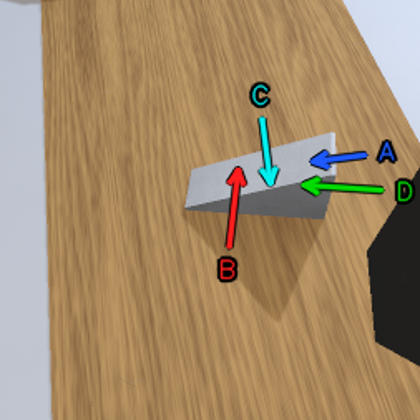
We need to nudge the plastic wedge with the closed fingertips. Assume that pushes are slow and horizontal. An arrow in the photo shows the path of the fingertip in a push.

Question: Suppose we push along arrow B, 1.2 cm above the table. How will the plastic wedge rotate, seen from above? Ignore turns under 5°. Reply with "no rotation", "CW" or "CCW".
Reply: CW
